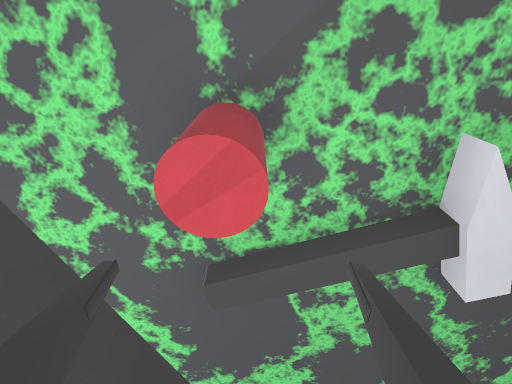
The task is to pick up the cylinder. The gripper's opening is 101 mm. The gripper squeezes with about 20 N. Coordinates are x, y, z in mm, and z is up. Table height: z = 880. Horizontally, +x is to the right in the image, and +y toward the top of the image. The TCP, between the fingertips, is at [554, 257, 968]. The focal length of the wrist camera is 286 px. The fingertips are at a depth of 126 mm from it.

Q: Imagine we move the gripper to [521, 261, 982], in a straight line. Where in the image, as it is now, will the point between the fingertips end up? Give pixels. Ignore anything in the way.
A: [145, 282]

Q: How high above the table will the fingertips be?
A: 102 mm

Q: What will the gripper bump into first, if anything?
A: Nothing
